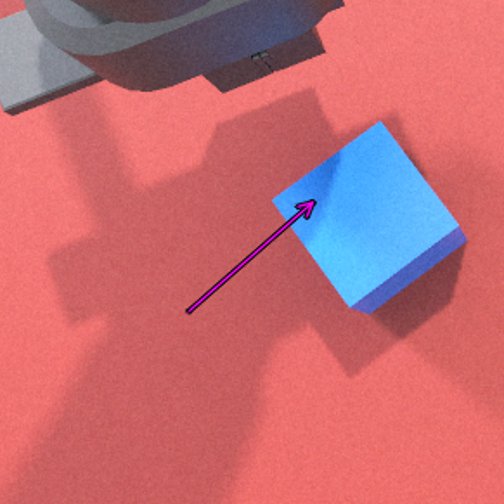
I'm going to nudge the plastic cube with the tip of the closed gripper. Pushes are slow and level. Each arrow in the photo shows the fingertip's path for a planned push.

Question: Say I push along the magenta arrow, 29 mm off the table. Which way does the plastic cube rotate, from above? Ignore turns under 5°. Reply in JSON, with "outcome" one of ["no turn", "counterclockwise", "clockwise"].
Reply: {"outcome": "clockwise"}
